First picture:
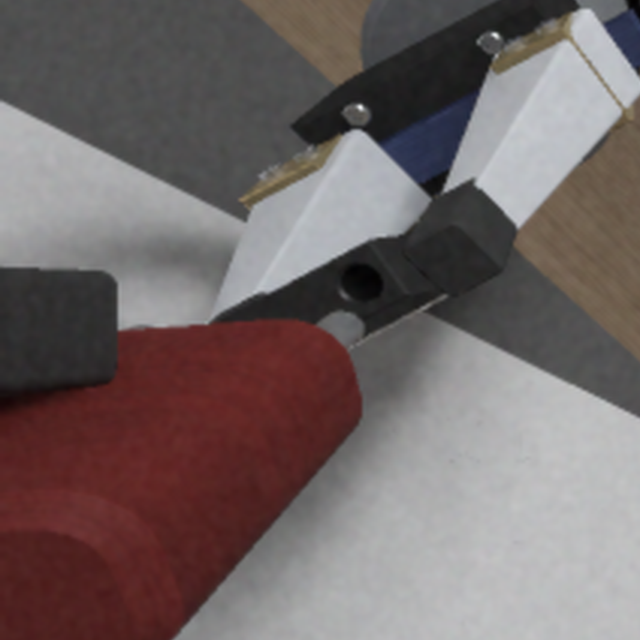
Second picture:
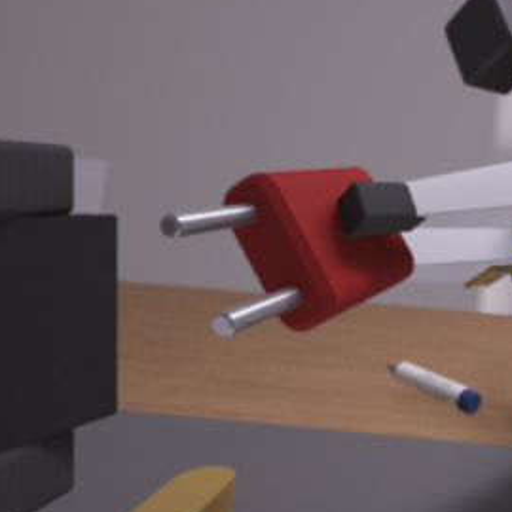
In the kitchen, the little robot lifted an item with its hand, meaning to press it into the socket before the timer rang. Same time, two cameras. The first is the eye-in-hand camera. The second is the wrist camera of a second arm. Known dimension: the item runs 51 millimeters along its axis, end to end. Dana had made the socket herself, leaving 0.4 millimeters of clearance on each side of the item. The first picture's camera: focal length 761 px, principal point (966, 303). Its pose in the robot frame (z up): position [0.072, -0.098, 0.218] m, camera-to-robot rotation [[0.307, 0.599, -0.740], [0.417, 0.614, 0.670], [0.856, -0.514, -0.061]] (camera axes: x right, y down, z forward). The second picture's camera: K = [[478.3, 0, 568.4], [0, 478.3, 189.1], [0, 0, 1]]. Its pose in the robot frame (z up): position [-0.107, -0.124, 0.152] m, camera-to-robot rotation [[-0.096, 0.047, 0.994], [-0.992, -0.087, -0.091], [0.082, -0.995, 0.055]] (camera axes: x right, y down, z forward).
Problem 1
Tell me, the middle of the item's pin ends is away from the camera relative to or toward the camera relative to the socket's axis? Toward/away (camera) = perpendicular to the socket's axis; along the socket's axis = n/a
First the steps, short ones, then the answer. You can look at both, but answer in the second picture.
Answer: The second picture: leading end at (194, 276), socket at (103, 310)
The first picture: leading end at (250, 333), socket at (296, 317)
Let g be the gap along the axis, d the offset away from the second picture's camera, and s the offset downward in the second picture
s ≈ -3.0 mm
In the second picture it looks 11.3 mm out along the axis: 0.93 g - 0.35 d - 0.01 s = 11.3
In the first picture it looks 0.5 mm across the axis (down is positive): 1.0 d + 0.07 s = 0.5
Solving: g = 12.4 mm, d = 0.7 mm
Answer: away

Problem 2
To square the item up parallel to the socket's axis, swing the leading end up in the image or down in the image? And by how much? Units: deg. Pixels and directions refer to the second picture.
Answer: up, 7 degrees

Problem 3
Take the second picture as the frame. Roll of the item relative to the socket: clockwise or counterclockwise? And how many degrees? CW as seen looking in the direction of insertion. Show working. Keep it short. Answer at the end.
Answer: Across its leading end, its midline runs from (162, 216) to (226, 336)
Matched to the socket, that would run from (188, 208) to (200, 342)
So it's rolled about 28° clockwise
Answer: clockwise, 28 degrees

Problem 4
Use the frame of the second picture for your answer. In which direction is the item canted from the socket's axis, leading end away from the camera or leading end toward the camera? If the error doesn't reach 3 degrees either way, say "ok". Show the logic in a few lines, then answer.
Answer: Leading end at (194, 276)
30 mm back along its center line: (319, 242)
If it were straight, that would be at (344, 254)
The difference has a component of 20.1 px away from the camera
At about 3.08 px/mm, that's 20.1 / 3.08 = 6.5 mm
Its rear end leans asin(6.5 / 30) = 13° that way, so its leading end points toward the camera
Answer: toward

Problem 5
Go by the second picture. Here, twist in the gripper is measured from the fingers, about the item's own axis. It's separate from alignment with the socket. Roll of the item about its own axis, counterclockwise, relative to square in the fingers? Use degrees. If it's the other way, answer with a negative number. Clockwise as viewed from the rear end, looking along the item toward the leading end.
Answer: +5
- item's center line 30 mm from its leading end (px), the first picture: (62, 460)
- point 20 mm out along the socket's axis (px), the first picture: (163, 351)
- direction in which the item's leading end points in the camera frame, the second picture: [-0.19, 0.09, -0.98]
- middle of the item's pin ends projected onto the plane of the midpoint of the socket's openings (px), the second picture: (99, 290)
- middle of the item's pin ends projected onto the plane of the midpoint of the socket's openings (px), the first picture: (321, 314)
